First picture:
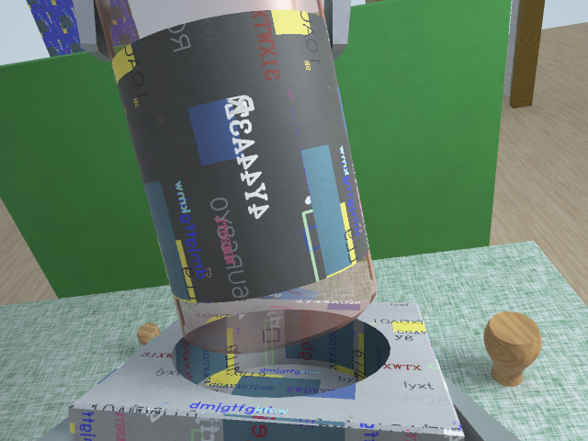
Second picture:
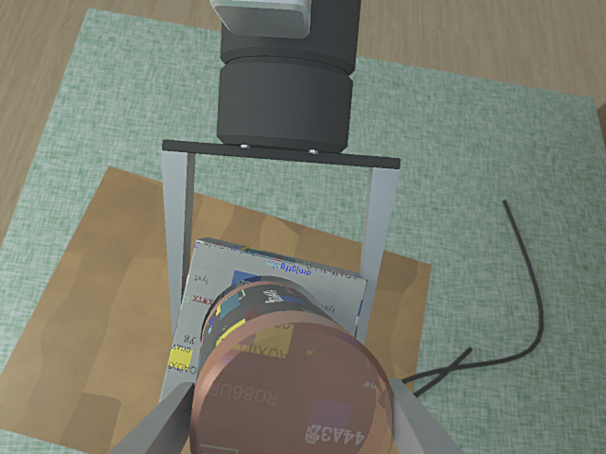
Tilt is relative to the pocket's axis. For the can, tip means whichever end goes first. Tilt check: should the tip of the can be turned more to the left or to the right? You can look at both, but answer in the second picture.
right
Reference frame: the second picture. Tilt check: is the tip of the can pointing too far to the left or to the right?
left
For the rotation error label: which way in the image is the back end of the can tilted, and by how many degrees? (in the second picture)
Right, 10°
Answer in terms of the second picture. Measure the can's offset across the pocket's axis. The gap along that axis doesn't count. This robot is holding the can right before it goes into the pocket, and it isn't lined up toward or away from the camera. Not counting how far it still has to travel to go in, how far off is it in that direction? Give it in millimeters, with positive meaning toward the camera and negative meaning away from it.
+3.1 mm
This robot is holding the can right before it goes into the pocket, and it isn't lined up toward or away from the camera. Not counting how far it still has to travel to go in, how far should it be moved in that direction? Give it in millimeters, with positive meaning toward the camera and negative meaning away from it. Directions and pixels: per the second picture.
-3.1 mm
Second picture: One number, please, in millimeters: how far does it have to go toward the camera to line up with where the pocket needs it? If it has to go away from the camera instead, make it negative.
-3.1 mm
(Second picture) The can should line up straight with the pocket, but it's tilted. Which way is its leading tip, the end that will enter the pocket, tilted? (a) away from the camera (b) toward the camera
a
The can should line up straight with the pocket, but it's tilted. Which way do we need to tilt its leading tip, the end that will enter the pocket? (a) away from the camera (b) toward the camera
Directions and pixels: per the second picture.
b
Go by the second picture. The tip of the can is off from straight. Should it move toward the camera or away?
toward
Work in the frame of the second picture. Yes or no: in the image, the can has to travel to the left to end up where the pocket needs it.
No
